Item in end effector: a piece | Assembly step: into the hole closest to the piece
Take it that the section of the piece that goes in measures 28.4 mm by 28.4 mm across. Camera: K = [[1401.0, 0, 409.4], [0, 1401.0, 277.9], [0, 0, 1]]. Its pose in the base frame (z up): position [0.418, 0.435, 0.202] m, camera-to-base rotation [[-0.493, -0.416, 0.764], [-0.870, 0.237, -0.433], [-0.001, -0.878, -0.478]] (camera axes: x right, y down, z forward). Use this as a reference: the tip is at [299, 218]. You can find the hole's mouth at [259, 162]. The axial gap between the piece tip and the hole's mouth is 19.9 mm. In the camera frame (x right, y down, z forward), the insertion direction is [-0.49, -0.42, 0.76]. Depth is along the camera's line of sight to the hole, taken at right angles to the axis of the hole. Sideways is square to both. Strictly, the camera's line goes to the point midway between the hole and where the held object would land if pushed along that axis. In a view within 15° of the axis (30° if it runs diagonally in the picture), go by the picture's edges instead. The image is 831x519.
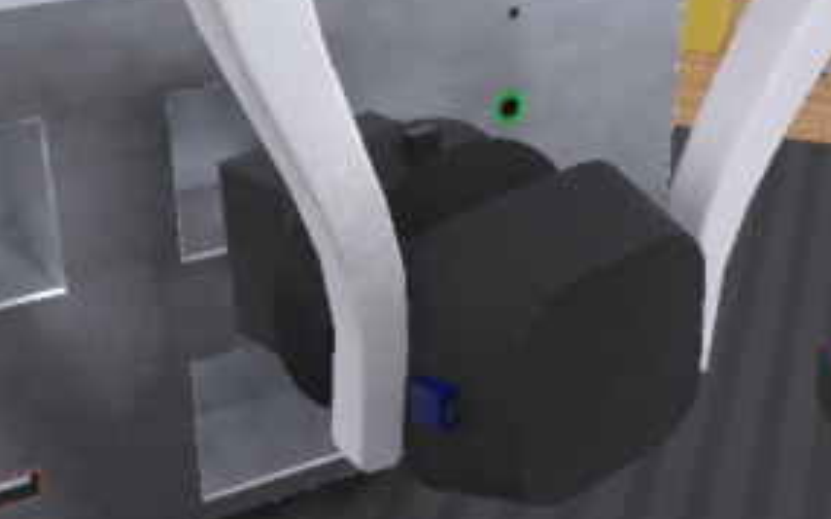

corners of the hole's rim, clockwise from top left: [170, 96], [334, 65], [338, 221], [184, 259]
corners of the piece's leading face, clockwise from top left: [217, 162], [360, 113], [371, 266], [236, 323]
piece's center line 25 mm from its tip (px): [403, 267]
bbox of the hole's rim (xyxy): [170, 65, 338, 259]
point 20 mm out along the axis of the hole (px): [312, 207]
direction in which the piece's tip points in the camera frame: [-0.65, -0.32, 0.69]
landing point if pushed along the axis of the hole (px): [247, 172]

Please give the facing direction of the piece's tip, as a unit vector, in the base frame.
[0.98, 0.20, -0.05]

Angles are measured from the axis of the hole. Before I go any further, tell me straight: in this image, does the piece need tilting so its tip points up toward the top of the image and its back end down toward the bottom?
Yes

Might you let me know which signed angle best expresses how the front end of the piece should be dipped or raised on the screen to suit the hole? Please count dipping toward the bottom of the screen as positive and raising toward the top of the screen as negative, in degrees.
-10°

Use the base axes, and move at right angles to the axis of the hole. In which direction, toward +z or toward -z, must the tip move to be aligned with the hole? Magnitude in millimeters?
1.3 mm +z

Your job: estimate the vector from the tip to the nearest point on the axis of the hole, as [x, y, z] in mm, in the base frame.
[0.0, -2.2, 1.3]

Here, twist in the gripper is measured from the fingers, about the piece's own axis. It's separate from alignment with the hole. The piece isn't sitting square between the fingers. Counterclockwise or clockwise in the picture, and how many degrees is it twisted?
Counterclockwise, 5°

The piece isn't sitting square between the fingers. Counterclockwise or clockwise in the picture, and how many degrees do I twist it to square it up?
Clockwise, 5°

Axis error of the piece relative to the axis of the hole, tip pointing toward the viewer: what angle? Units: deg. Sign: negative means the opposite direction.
5

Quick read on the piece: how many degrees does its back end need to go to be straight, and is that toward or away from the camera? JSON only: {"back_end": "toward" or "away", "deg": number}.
{"back_end": "toward", "deg": 5}

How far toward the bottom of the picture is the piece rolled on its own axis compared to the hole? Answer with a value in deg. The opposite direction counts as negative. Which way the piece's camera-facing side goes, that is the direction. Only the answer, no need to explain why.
1

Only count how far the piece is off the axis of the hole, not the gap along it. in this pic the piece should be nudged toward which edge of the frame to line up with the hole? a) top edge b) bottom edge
a

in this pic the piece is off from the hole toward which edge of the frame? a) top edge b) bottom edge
b
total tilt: 12°
